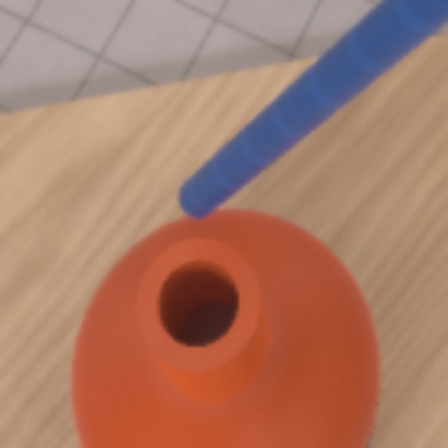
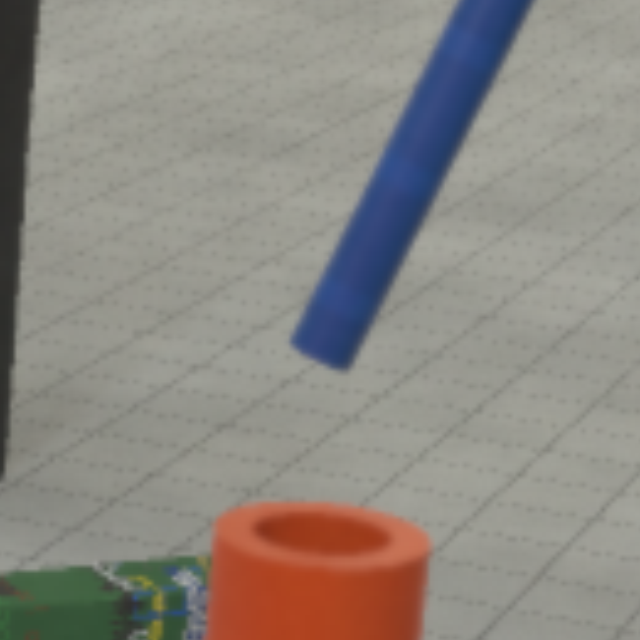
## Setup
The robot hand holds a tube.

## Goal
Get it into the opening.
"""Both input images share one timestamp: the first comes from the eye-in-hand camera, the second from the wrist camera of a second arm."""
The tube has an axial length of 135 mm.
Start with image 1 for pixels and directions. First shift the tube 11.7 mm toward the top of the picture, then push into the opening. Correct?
Not yet. That move goes the wrong way. Tilt the tube's back end 21° to the left, pivoting on its tip. Shift the tube 11.7 mm toward the bottom of the picture. Then guide it straight in.
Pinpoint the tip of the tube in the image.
(197, 197)
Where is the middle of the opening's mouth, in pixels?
(198, 303)
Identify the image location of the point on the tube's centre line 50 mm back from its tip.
(325, 87)
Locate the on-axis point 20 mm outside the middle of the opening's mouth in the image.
(185, 272)
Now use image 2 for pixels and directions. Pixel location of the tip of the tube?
(319, 356)
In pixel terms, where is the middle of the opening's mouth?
(322, 533)
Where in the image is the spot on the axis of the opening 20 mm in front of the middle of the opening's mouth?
(342, 300)
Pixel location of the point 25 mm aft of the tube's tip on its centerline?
(449, 93)
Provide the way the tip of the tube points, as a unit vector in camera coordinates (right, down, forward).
[-0.42, 0.88, 0.21]
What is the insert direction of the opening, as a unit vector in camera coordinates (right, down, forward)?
[-0.06, 0.97, 0.25]
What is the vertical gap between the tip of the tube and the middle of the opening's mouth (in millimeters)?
12.2 mm
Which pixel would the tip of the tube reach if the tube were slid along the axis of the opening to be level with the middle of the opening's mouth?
(307, 492)
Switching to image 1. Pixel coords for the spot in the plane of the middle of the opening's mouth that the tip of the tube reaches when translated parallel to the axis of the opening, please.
(204, 219)
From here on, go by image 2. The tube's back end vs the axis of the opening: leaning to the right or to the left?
right
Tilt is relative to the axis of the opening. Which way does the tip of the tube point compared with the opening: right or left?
Left
